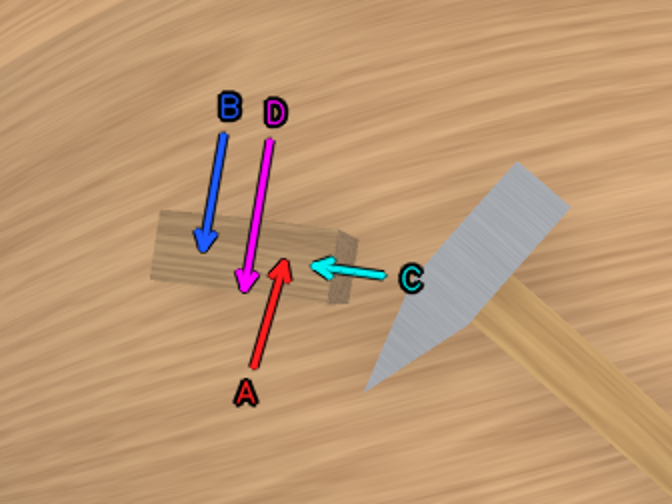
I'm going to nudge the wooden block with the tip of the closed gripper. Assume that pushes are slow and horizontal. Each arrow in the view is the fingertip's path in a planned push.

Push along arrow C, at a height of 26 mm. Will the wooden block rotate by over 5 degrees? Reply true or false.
false

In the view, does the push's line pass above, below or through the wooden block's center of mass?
Through it

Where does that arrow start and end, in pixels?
From (382, 275) to (315, 266)
